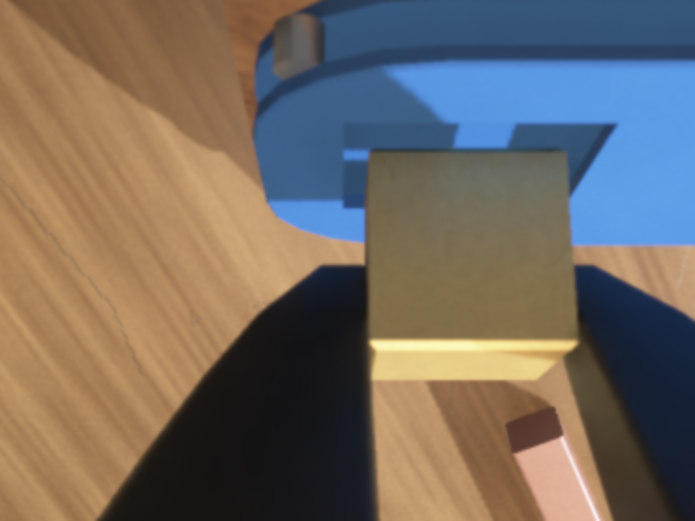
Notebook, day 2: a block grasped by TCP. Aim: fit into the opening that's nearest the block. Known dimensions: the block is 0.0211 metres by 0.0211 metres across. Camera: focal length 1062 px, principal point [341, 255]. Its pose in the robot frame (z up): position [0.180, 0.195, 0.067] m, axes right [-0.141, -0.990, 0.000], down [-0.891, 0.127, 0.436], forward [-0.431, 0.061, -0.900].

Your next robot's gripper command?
It's lined up and straight, so push it straight in.
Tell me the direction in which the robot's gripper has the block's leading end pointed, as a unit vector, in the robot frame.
[0.74, -0.11, -0.66]
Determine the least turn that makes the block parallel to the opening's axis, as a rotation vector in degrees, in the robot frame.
[0, 0, 0]
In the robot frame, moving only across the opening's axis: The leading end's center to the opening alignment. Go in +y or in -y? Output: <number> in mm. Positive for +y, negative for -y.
-1.0
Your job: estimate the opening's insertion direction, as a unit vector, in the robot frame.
[0.74, -0.11, -0.66]
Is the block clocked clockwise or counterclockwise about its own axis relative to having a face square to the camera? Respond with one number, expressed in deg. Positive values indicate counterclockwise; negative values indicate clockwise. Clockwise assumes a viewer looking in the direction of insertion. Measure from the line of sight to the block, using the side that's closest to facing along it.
-7
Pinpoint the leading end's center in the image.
[456, 179]
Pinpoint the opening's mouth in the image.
[465, 170]
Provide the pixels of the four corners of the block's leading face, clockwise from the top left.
[374, 148], [558, 148], [527, 205], [369, 205]
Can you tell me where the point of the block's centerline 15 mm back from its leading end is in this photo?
[460, 305]
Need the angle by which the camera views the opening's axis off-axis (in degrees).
70
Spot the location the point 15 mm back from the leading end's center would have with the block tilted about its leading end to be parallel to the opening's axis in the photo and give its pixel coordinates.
[460, 305]
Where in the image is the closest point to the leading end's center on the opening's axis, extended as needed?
[465, 179]
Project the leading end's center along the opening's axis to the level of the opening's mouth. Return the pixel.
[456, 170]
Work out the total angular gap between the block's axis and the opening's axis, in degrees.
0
